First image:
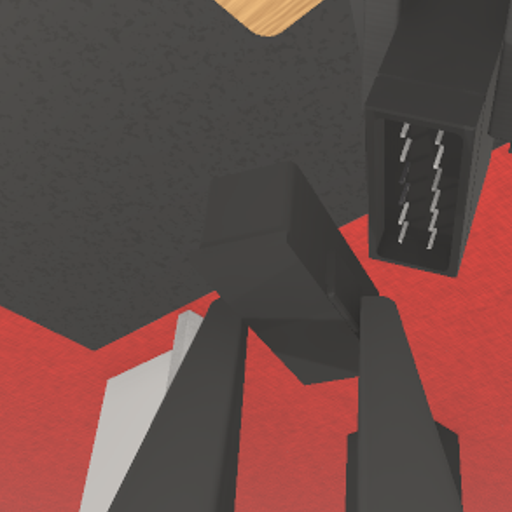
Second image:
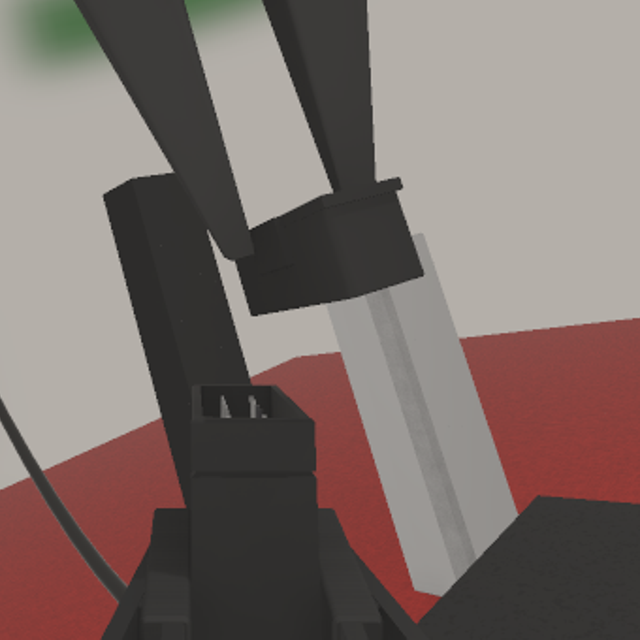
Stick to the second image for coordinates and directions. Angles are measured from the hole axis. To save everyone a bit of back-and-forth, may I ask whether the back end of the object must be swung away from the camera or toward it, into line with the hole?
Away

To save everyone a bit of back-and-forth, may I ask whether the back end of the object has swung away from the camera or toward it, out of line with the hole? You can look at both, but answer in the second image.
Toward

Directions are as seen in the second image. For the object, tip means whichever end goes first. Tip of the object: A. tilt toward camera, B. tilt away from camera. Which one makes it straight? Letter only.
A

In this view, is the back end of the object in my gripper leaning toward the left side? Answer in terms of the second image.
Yes

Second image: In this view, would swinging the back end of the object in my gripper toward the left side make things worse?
Yes

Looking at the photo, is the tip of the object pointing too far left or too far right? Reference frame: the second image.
It's pointing too far right.

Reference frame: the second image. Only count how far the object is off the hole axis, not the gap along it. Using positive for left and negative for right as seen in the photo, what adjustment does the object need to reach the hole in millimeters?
+15.6 mm

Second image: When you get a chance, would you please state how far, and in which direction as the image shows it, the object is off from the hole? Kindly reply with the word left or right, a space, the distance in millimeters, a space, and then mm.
right 15.6 mm

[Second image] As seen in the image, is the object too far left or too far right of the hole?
Too far right

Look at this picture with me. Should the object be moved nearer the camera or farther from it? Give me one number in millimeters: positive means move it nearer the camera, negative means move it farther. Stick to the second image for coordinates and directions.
-3.8 mm

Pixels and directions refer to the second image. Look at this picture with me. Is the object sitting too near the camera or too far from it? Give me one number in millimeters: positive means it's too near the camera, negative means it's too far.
+3.8 mm
